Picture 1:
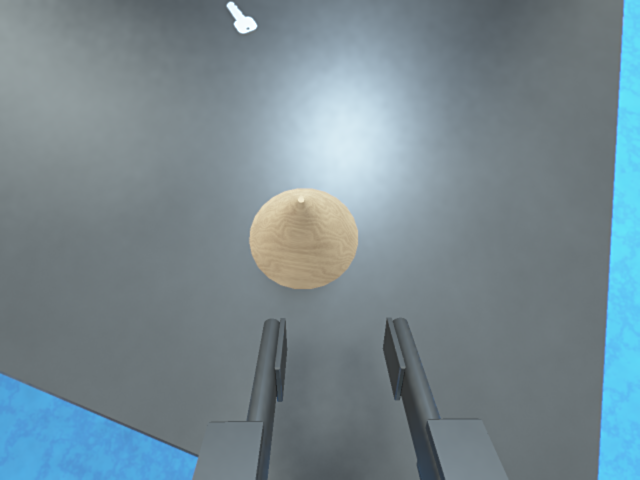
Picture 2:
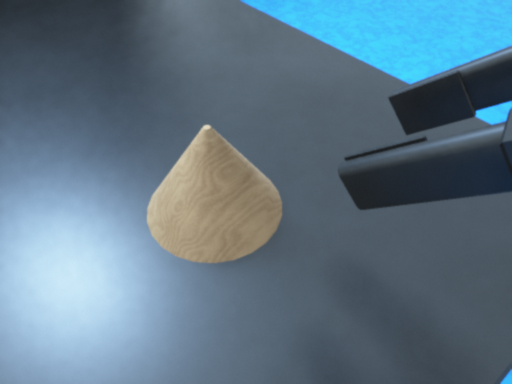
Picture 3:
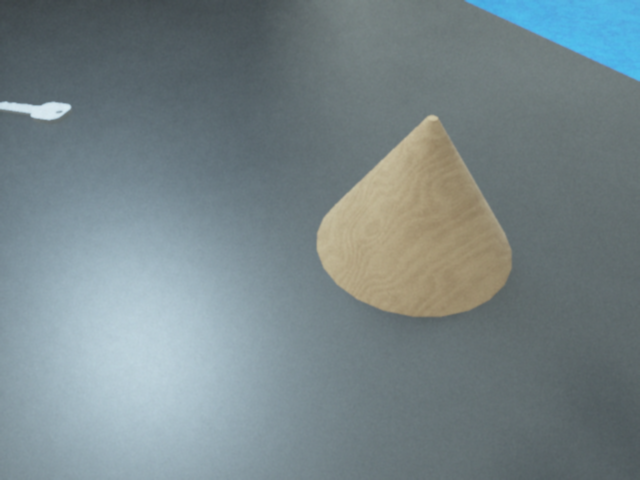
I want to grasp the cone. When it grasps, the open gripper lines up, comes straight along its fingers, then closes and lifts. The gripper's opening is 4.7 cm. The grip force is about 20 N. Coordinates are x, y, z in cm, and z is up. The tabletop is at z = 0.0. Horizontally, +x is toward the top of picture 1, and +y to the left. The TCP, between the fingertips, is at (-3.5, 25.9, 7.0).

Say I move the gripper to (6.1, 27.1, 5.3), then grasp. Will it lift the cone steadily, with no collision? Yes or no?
No

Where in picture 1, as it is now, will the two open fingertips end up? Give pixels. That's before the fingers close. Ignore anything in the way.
(274, 177) and (349, 177)

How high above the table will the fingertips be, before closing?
5.3 cm

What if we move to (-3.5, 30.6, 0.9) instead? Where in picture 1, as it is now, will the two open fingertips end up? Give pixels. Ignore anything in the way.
(219, 343) and (293, 343)

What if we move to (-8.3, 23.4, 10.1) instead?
(346, 467) and (480, 465)

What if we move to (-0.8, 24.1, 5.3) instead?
(323, 286) and (407, 285)

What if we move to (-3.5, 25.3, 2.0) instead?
(302, 342) and (378, 341)
